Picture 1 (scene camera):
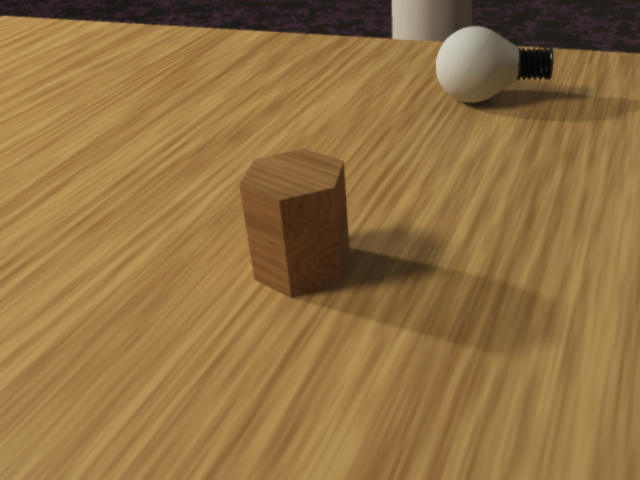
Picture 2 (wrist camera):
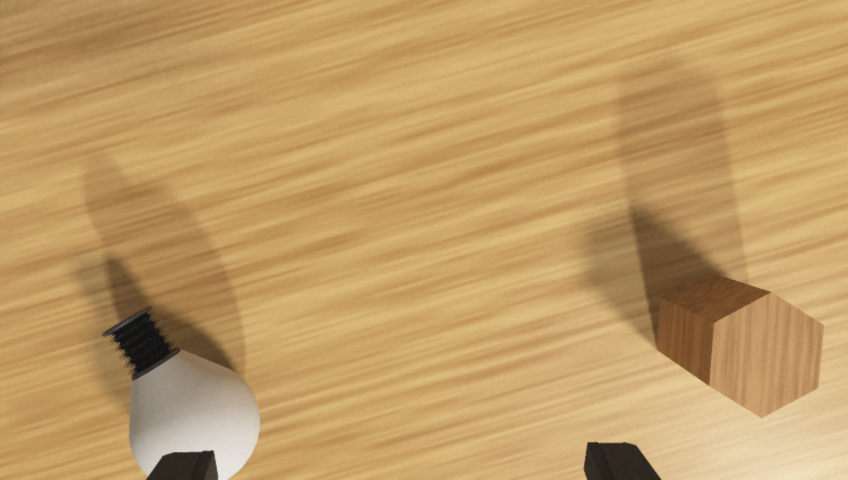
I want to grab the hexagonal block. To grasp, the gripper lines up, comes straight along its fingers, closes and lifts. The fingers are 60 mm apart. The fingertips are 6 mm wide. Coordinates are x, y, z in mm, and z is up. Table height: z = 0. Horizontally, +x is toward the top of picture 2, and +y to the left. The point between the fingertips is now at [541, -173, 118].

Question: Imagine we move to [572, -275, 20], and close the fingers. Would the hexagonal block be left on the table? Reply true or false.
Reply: true
